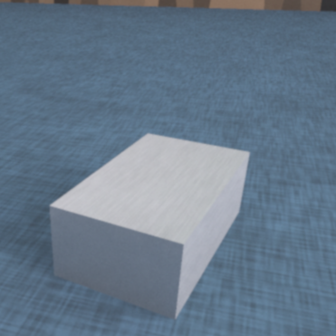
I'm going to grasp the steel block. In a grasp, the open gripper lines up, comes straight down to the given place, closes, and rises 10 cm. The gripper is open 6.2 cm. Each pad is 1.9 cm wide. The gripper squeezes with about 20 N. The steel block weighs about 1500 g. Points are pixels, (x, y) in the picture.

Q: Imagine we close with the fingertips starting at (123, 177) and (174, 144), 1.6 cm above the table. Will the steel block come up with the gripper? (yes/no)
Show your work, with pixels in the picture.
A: Way in: a finger hits the steel block at (136, 149).
Answer: no
